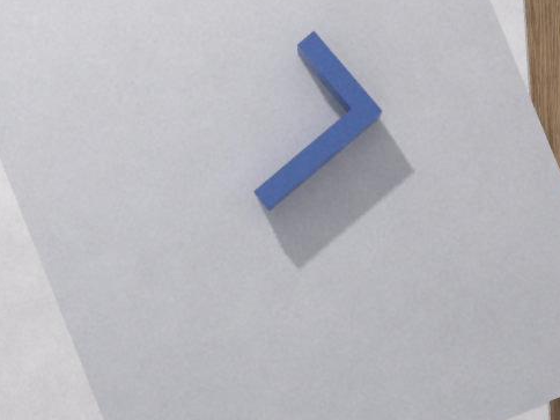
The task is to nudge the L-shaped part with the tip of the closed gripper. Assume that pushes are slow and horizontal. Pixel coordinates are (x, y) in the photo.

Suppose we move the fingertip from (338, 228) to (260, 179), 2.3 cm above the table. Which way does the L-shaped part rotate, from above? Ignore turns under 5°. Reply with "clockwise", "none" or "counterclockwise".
clockwise
